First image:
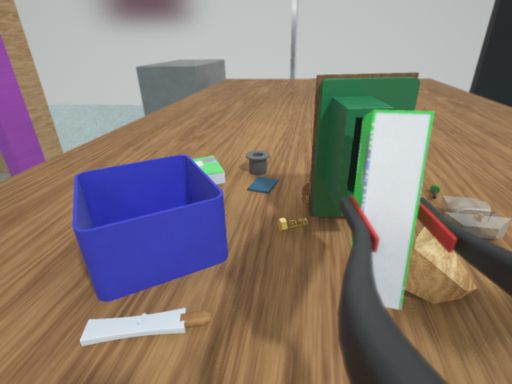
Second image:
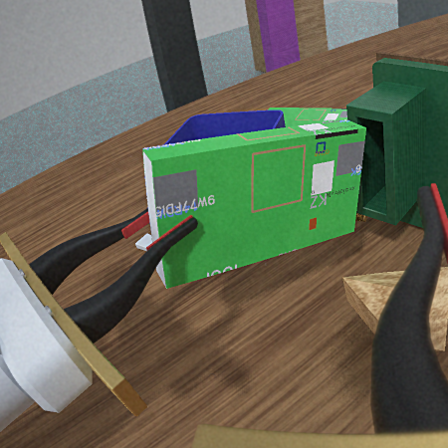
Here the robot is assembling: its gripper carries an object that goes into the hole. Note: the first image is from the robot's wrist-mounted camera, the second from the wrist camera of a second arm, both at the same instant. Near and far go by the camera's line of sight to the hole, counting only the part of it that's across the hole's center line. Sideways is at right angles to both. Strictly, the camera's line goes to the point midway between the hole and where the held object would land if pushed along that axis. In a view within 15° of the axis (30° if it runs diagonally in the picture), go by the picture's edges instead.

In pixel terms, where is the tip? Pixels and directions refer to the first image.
(370, 166)

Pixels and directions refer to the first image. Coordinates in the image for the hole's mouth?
(362, 162)

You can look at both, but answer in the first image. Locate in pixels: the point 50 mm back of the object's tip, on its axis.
(374, 178)

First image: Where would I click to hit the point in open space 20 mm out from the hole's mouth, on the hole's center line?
(371, 172)

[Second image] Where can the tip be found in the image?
(351, 177)

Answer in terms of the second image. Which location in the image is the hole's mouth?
(372, 168)

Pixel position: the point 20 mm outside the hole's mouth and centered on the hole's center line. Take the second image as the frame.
(355, 183)

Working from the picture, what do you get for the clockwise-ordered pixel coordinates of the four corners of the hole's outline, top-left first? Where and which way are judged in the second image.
(356, 117), (382, 122), (386, 214), (363, 207)

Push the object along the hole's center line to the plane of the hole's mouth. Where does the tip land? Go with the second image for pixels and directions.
(369, 161)

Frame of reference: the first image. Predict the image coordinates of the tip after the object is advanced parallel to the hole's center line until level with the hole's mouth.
(360, 156)

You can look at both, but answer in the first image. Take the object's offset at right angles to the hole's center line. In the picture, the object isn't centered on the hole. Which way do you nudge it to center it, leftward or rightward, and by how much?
Rightward, 2.1 mm

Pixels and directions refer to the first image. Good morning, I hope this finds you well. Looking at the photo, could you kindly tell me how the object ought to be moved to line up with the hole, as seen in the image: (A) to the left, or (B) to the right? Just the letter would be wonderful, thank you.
B

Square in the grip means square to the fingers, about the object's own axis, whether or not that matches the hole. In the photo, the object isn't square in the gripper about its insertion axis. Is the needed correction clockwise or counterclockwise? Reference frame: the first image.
Counterclockwise

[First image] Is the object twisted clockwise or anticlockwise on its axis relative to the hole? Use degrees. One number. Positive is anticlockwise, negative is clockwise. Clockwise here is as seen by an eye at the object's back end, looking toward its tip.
-1

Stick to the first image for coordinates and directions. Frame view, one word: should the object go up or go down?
down

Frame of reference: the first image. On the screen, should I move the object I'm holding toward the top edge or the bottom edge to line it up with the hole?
bottom

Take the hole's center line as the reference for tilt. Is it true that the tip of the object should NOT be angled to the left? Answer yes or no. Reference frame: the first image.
no

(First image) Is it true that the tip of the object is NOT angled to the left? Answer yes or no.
yes

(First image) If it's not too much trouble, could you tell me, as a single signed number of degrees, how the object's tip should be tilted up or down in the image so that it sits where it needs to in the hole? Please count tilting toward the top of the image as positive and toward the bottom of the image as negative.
+13°
